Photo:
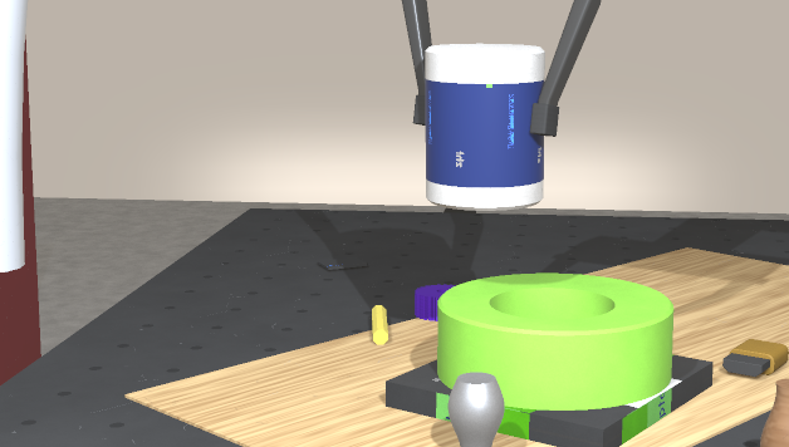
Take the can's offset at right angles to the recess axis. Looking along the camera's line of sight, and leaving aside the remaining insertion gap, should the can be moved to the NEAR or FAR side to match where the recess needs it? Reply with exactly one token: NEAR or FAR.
NEAR
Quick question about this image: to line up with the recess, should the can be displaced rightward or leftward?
It should be displaced rightward.
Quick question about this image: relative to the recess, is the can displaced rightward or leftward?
It's displaced leftward.
